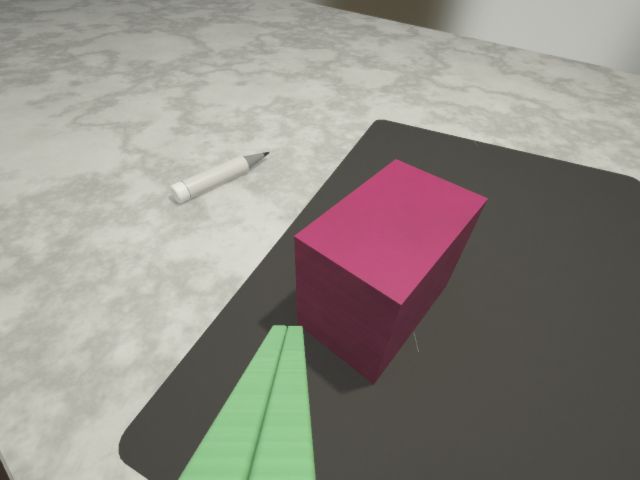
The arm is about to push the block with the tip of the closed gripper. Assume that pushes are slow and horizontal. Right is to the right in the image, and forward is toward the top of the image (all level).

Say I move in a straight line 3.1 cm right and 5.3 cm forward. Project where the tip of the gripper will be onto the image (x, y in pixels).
(352, 251)

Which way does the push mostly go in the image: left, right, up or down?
up

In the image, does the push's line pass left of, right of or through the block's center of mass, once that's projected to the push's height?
Left of it

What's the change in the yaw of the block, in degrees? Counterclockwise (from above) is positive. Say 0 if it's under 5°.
-7
